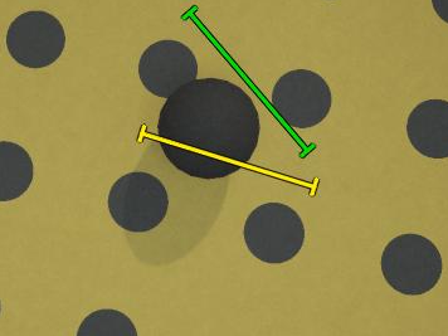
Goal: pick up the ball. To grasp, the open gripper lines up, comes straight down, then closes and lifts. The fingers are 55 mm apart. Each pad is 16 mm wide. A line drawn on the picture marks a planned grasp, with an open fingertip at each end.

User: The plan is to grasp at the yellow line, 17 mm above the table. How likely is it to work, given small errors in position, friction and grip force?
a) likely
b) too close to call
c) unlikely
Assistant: a
